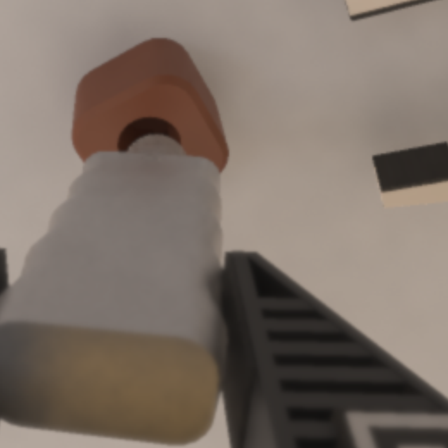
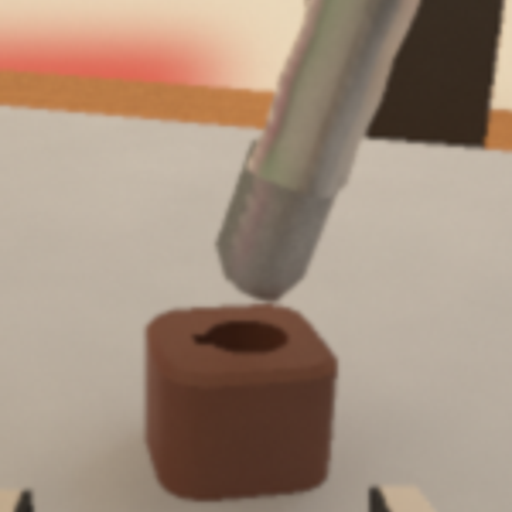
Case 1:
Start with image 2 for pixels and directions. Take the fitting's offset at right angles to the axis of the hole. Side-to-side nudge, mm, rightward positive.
-1.2 mm
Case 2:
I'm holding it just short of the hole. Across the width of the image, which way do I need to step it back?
To the left.
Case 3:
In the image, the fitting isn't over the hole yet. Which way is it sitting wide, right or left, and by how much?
Right, 1.2 mm
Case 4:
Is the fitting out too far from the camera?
No
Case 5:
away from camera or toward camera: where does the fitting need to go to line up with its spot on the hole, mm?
away from camera, 1.8 mm
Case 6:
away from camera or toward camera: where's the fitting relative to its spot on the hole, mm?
toward camera, 1.8 mm
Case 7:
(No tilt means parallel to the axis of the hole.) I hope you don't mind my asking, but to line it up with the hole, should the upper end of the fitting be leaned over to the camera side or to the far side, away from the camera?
Camera side
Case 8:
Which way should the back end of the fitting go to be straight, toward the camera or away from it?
Toward the camera, by 3°.
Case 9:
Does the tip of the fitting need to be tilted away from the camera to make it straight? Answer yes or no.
yes
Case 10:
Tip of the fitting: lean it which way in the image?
Right
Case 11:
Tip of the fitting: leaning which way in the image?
Left
